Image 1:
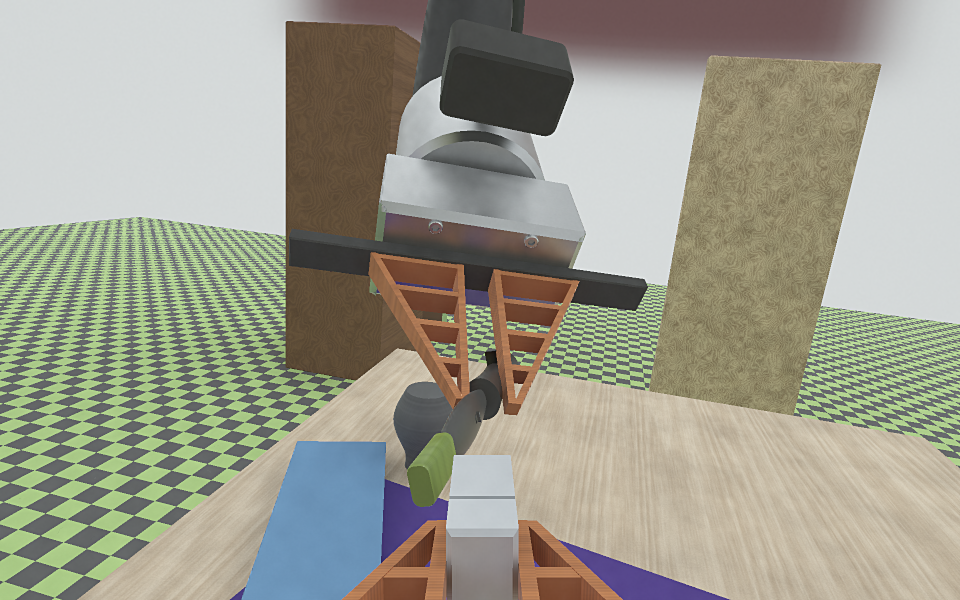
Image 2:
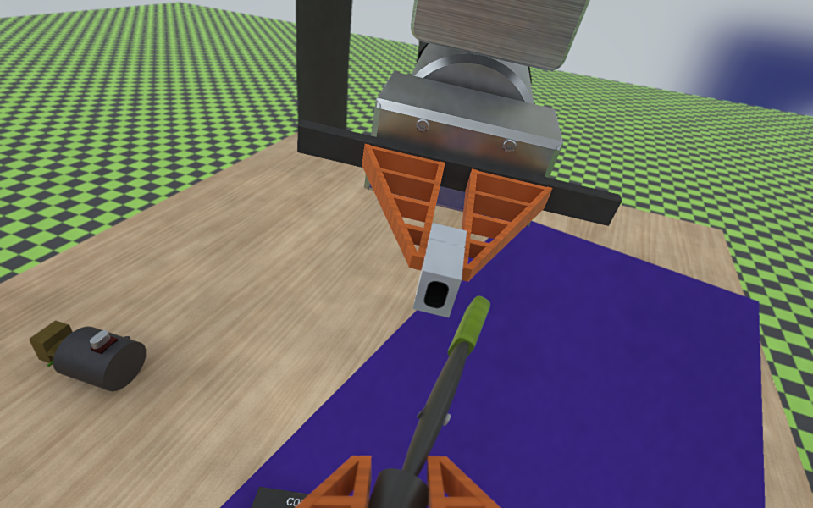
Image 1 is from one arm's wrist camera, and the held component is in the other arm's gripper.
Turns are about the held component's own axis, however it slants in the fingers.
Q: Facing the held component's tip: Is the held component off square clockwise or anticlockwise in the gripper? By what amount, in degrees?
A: anticlockwise, 21°
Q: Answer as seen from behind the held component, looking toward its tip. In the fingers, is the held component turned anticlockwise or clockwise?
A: clockwise
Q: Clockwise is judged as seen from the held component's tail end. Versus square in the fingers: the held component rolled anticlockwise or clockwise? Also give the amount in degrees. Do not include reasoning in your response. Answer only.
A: clockwise, 21°
